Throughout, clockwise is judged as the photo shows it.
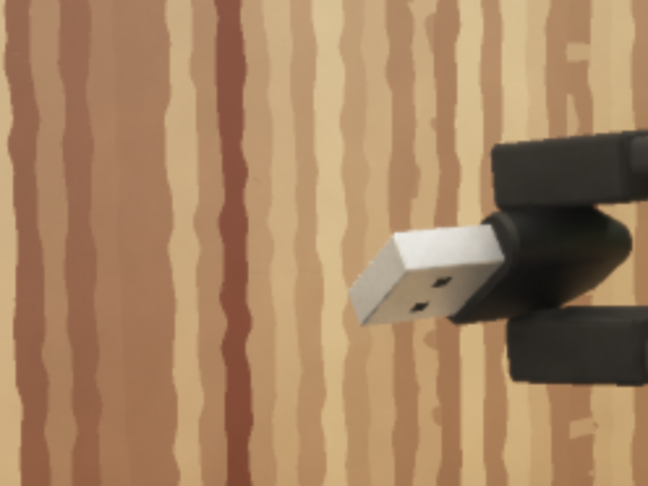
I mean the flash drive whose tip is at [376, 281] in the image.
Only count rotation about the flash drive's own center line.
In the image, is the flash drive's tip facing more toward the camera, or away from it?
Toward
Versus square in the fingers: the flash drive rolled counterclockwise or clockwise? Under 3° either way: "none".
Counterclockwise
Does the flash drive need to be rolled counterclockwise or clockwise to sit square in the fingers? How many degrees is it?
31° clockwise
